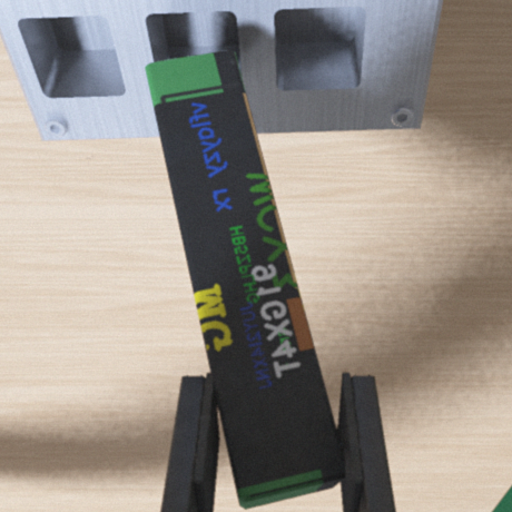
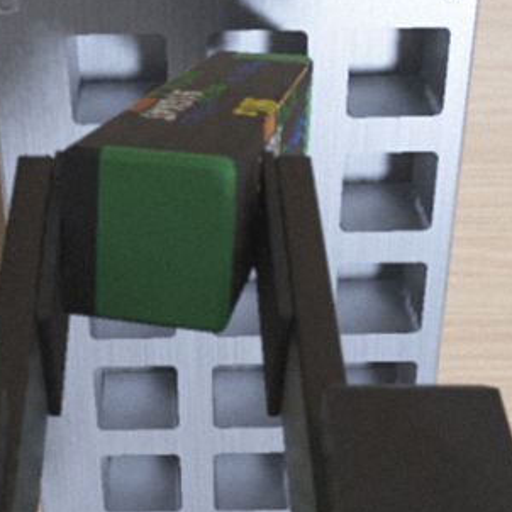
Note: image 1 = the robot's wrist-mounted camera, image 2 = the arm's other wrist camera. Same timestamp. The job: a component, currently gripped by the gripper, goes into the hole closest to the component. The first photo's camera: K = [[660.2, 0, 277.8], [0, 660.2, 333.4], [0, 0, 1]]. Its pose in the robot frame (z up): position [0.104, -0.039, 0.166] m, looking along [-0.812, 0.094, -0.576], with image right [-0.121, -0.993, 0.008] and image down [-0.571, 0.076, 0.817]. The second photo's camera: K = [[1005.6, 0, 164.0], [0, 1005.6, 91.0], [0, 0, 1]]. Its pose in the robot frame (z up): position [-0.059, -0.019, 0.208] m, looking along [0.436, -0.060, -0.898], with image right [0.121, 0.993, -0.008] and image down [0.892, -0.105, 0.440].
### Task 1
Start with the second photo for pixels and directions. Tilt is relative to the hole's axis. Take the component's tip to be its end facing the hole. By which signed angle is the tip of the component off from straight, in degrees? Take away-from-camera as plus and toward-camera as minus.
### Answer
+19°
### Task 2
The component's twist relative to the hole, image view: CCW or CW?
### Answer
CW
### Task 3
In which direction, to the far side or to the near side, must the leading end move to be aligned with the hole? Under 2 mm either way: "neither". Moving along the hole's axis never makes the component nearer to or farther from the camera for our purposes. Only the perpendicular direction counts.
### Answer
neither
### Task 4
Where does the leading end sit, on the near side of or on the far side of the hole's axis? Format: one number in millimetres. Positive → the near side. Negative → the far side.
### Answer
0.0
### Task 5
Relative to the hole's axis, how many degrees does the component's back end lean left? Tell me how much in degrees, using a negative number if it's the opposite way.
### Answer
10
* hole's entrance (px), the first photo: (196, 55)
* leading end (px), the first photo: (193, 84)
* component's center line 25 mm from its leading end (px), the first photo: (217, 187)
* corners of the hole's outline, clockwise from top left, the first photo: (143, 13), (236, 10), (243, 92), (160, 94)
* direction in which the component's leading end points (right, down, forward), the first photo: [-0.23, -0.92, 0.30]
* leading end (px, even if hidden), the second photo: (261, 101)
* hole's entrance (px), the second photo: (257, 76)
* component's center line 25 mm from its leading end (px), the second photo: (239, 127)
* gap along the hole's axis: 10.6 mm
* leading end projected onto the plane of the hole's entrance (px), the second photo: (257, 76)
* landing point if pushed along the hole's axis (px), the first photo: (196, 55)
